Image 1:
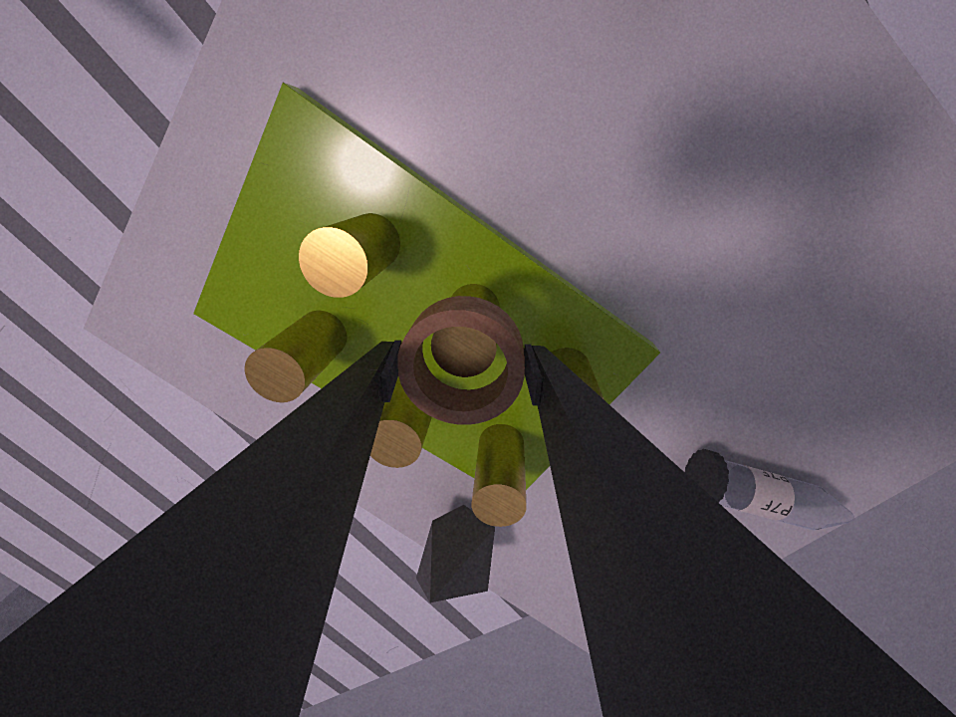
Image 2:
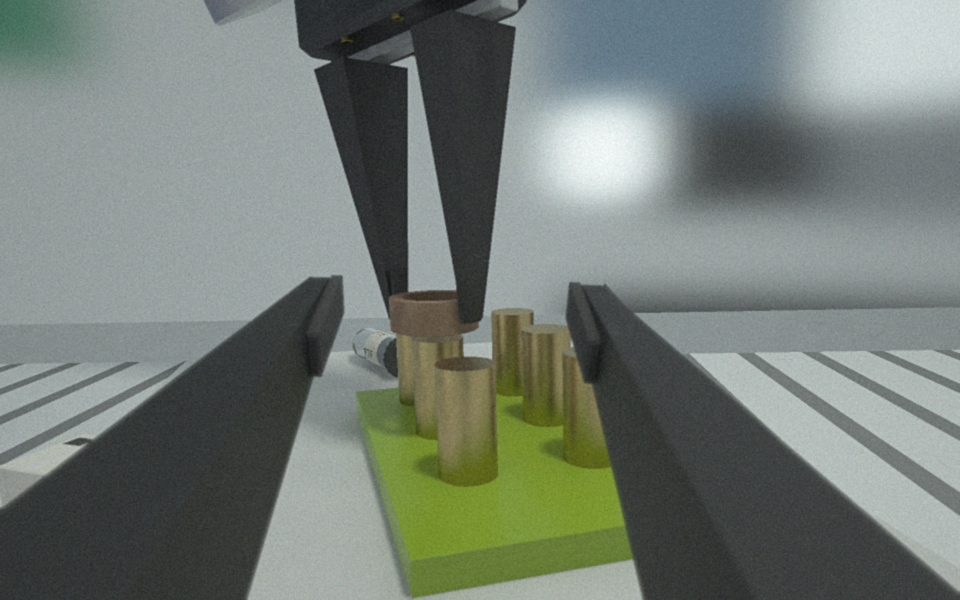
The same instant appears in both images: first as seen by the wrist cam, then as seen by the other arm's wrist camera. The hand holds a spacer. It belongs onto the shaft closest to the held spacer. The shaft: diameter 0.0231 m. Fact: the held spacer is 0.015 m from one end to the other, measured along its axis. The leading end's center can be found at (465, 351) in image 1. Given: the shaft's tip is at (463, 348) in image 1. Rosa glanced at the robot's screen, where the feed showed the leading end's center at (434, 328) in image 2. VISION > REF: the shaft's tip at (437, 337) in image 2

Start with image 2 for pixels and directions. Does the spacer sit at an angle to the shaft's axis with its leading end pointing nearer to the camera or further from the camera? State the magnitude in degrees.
0°

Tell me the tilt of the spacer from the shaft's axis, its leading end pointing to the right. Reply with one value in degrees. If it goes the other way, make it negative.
0

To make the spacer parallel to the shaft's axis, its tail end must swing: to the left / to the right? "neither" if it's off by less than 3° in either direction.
neither
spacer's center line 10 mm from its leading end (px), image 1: (461, 364)
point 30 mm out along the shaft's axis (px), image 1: (452, 389)
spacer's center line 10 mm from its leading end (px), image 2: (434, 306)
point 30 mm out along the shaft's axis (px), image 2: (435, 270)
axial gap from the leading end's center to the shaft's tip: 4 mm
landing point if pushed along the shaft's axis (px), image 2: (435, 337)
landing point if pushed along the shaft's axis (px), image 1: (466, 347)
